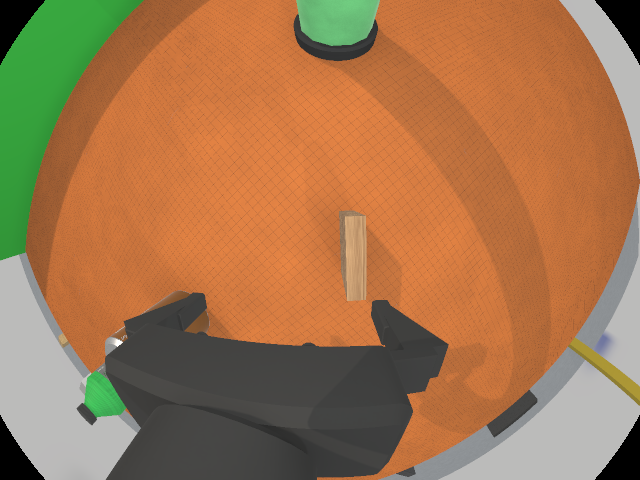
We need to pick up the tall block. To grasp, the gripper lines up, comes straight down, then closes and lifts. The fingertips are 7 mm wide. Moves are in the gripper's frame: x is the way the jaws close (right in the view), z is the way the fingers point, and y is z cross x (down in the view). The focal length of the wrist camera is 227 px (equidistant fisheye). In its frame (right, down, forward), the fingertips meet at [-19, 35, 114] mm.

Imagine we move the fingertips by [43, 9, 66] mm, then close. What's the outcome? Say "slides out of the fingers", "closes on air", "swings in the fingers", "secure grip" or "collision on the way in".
secure grip
